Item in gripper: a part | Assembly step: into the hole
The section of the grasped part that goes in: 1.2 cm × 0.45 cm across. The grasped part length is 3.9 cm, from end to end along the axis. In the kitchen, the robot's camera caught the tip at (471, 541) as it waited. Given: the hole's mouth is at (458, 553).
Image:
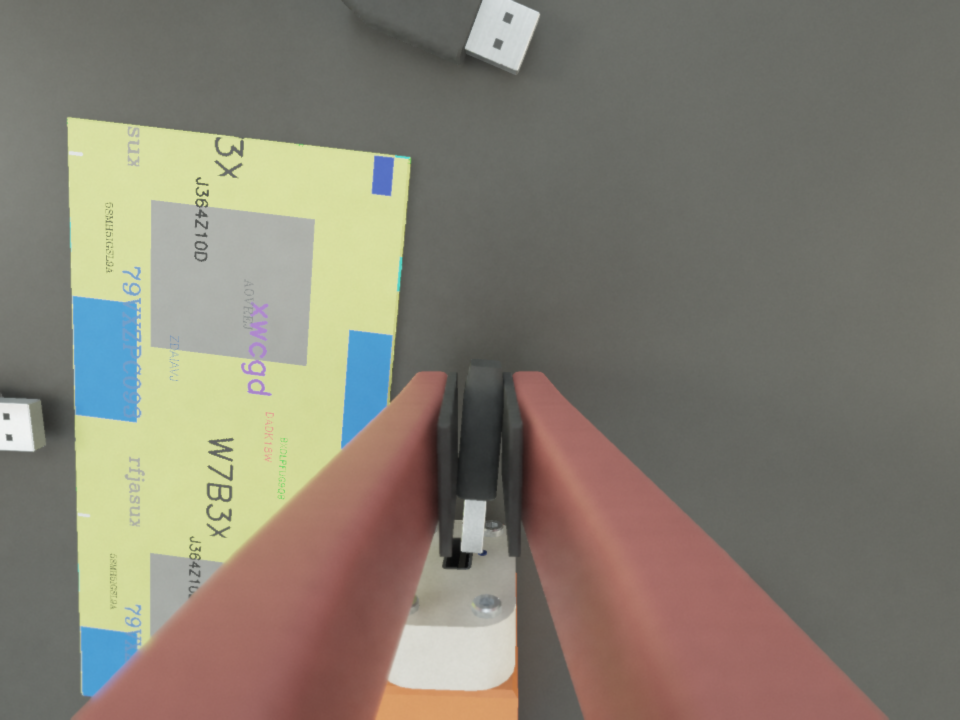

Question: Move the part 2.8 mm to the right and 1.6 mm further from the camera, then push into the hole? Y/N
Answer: No. That move goes the wrong way. Swing the part's tail end 5° to the left and 6° nearer to the camera, pivoting on its tip. Twist it 3° clockwise, as seen from its tail end. Shift the part 2.8 mm to the left and 1.6 mm further from the camera. Then slide it straight in.
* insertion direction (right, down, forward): [0.00, 0.98, 0.22]
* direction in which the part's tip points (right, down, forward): [-0.08, 0.99, 0.11]
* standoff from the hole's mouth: 3.6 mm
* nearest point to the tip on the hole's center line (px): (458, 538)
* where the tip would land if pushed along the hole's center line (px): (471, 556)
